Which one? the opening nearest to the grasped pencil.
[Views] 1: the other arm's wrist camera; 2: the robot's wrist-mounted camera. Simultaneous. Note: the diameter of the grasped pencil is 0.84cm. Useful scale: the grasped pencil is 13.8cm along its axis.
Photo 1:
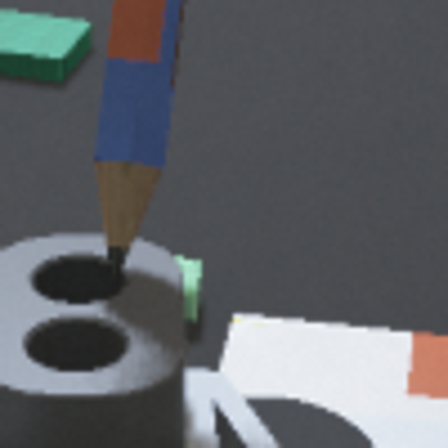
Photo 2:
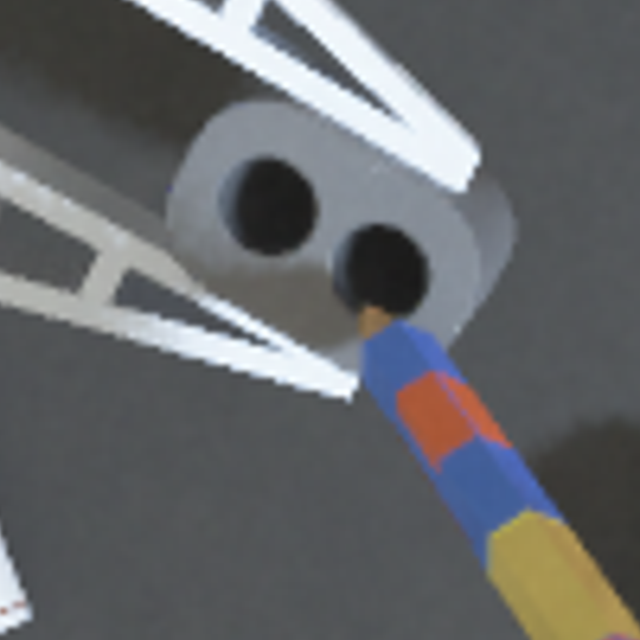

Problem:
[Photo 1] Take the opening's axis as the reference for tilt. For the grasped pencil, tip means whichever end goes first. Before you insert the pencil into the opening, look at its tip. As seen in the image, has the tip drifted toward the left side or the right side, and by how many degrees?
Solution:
The left side, 8 degrees
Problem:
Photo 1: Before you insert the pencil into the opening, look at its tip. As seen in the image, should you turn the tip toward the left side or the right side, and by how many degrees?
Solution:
The right side, 8 degrees
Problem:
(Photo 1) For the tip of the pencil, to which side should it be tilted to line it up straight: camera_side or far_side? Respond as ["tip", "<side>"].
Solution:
["tip", "far_side"]
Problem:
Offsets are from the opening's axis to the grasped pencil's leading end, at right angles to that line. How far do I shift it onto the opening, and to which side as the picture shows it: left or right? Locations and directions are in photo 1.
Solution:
3.6 mm to the left
